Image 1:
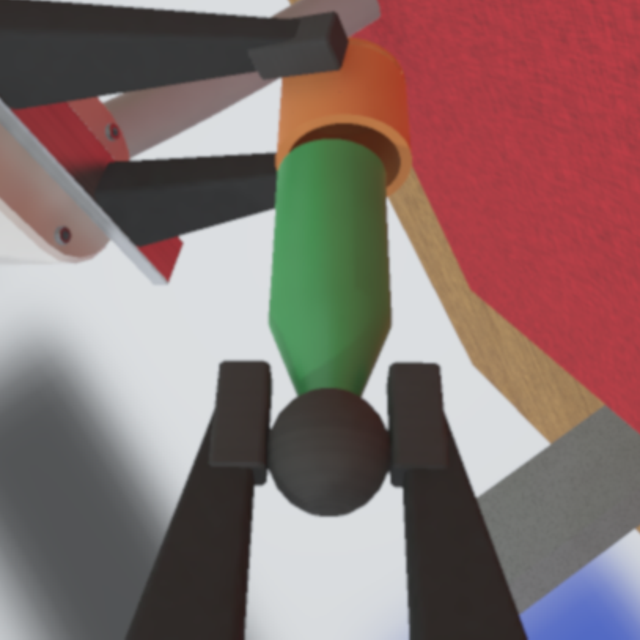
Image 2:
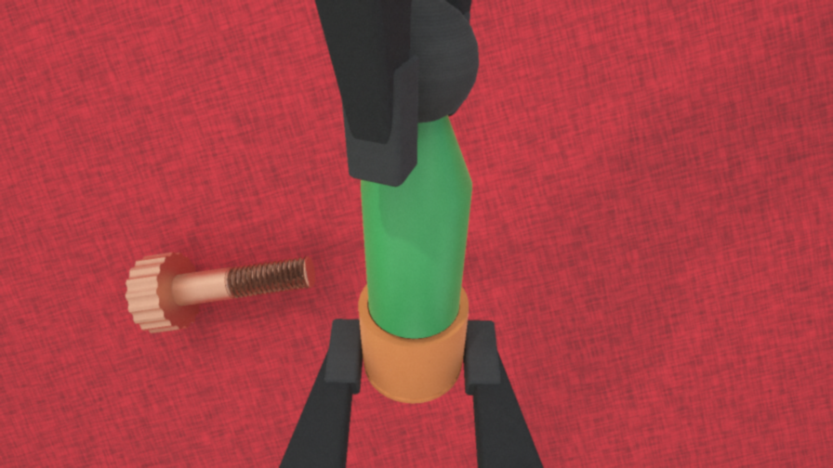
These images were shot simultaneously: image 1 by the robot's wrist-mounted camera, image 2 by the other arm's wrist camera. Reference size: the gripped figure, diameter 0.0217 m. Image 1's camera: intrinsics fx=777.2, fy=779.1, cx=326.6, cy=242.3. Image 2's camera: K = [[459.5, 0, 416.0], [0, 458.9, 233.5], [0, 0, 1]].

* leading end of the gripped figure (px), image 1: (331,175)
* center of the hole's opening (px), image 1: (343,164)
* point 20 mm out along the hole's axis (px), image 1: (343,243)
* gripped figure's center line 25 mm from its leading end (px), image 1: (330,278)
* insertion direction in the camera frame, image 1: [0.01, -0.79, 0.61]
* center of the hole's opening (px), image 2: (413,302)
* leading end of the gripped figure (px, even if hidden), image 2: (413,303)
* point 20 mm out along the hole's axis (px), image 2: (414,239)
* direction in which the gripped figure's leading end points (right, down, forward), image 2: [-0.02, 0.78, 0.62]
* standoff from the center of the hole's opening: 2.2 mm
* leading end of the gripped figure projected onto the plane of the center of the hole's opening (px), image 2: (413,310)
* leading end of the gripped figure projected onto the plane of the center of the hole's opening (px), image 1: (331,167)
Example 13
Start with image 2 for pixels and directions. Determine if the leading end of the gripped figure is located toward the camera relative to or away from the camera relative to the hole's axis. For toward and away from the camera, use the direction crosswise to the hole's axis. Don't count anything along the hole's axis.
toward
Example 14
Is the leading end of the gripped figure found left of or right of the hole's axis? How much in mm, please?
right, 0.1 mm
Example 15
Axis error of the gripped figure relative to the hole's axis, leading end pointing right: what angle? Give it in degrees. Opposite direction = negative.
0
